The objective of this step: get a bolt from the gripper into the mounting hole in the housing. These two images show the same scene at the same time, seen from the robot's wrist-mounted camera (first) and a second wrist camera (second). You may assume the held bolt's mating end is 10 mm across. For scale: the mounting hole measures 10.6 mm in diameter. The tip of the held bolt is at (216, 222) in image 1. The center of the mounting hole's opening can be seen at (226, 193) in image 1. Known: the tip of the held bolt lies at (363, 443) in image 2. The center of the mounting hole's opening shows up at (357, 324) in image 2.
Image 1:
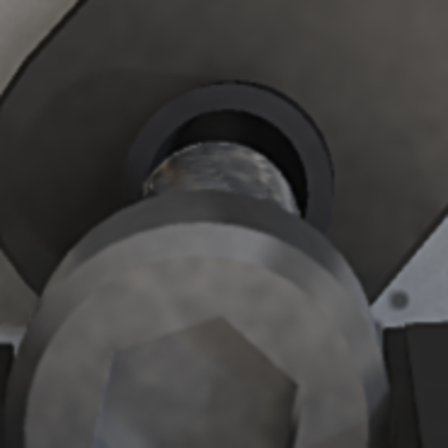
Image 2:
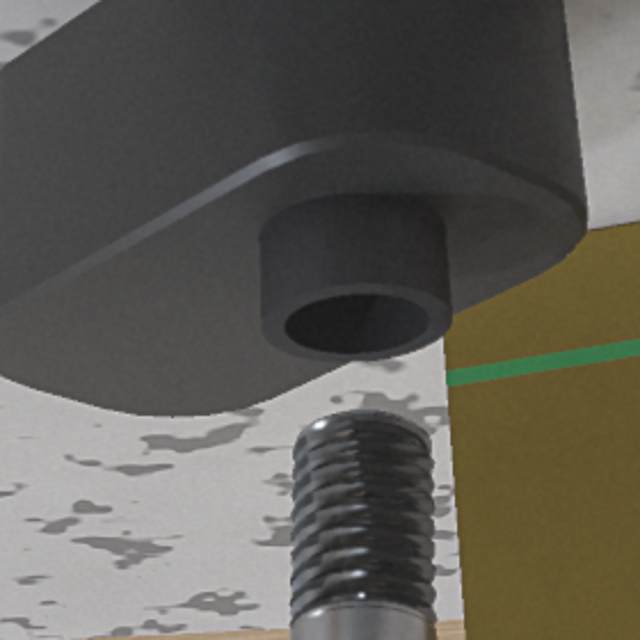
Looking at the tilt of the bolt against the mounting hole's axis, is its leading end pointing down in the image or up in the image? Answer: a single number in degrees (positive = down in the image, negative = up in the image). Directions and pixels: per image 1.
-8
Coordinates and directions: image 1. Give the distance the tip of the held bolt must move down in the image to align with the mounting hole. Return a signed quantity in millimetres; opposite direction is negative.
-0.8
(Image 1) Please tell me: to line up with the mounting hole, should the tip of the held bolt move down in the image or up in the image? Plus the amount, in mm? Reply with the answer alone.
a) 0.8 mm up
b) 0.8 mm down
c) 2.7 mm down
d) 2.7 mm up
a
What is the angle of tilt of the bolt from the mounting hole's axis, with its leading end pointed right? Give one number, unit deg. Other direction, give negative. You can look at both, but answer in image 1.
-3
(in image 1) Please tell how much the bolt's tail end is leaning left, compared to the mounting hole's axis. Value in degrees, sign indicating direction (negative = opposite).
-3
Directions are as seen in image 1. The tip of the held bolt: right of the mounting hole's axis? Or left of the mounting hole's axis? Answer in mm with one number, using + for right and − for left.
0.0
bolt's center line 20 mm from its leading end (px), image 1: (205, 336)
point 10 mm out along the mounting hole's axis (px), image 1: (214, 209)
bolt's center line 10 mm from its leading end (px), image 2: (363, 576)
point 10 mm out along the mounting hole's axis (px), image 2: (364, 456)
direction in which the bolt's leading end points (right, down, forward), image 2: [-0.01, -0.76, 0.65]
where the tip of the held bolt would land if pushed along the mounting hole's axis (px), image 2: (357, 320)
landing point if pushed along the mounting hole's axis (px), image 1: (227, 206)
